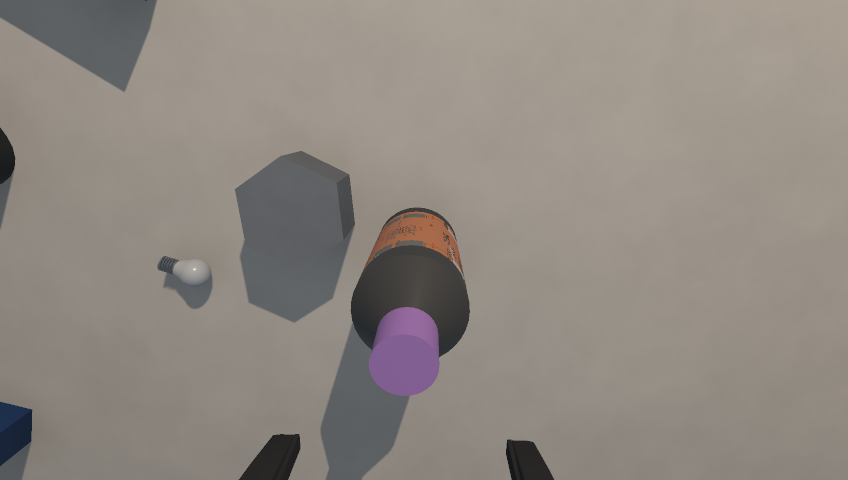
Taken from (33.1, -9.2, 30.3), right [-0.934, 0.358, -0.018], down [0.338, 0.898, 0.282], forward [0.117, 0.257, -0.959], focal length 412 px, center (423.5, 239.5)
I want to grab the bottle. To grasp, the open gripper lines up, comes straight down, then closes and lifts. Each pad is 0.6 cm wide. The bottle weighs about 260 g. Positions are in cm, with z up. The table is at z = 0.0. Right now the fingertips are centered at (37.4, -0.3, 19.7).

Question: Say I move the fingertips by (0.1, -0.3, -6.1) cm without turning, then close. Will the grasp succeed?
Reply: Yes
